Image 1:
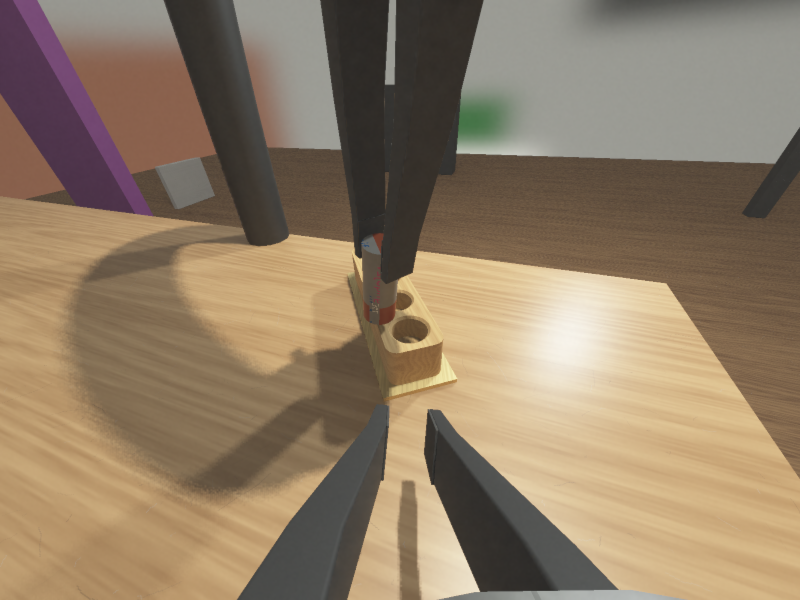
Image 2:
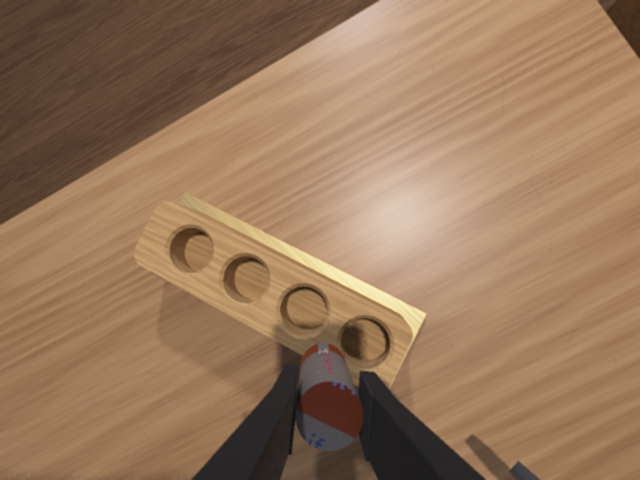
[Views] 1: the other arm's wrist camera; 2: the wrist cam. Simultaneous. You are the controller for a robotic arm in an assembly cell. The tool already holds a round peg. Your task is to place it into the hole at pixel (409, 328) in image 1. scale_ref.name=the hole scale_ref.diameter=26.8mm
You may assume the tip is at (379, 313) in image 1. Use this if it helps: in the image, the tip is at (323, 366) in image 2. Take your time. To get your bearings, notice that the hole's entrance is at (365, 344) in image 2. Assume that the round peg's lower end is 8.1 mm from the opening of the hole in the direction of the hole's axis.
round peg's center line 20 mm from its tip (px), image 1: (379, 292)
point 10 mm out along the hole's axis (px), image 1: (409, 318)
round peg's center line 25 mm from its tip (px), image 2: (325, 382)
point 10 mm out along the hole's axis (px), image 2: (365, 348)
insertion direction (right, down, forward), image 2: [0.13, 0.08, 0.99]
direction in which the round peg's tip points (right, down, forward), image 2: [-0.03, 0.07, 1.00]
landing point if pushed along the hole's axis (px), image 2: (325, 361)
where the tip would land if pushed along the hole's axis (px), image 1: (380, 321)
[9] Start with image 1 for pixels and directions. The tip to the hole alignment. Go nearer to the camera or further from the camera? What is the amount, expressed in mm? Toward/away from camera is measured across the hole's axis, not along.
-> nearer, 9.9 mm
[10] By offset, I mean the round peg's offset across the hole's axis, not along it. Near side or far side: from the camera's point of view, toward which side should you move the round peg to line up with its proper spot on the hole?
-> Near side
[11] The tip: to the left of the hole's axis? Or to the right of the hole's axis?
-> left
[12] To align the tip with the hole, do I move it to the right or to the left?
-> right
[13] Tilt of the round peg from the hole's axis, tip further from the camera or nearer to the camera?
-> further
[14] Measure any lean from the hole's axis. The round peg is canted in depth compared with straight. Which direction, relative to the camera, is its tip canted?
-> Away from the camera
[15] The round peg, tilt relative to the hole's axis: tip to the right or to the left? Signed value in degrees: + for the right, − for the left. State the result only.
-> -5.1
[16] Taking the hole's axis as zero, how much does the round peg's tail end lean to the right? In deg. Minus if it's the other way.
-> +5.1
